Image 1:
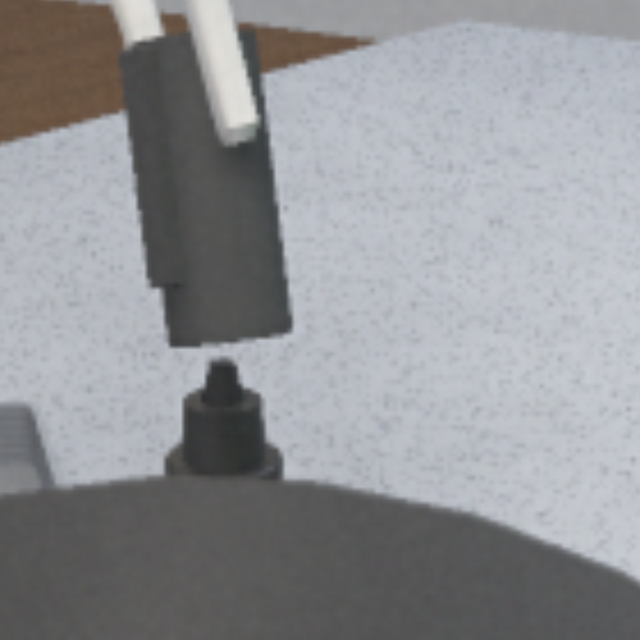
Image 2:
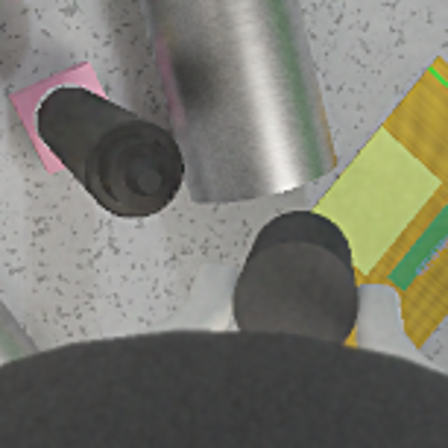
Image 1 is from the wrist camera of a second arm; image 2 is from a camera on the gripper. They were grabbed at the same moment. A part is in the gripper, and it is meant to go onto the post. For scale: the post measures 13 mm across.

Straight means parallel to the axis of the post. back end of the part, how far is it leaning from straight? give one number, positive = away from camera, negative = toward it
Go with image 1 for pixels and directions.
+17°
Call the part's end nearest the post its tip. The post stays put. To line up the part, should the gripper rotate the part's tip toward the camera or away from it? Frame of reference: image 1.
Rotate the tip 17° away from the camera.
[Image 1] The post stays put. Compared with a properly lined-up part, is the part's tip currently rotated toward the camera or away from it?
The tip is rotated 17° toward the camera.
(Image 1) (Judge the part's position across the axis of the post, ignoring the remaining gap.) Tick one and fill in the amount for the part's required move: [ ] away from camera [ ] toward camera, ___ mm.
Away from camera, 25.6 mm
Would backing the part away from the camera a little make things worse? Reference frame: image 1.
No
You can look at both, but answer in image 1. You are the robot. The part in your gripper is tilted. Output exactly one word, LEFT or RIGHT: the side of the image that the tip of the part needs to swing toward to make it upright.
LEFT
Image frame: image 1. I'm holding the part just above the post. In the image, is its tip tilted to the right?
Yes
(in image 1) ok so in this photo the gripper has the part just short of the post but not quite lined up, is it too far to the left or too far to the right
too far to the right
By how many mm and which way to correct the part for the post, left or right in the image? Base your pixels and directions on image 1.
1.3 mm left
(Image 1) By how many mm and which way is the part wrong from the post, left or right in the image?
1.3 mm right
